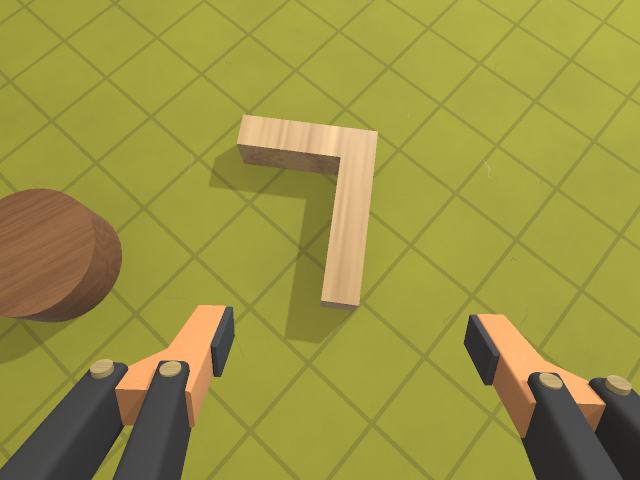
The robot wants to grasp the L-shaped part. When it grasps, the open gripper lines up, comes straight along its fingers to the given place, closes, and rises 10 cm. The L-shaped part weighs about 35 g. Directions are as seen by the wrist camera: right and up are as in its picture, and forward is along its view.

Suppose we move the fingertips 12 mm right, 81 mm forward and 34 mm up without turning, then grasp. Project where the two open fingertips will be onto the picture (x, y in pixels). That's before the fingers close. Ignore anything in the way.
(293, 219) and (431, 224)

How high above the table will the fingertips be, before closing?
19 mm

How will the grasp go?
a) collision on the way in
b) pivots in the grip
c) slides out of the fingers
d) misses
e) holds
e
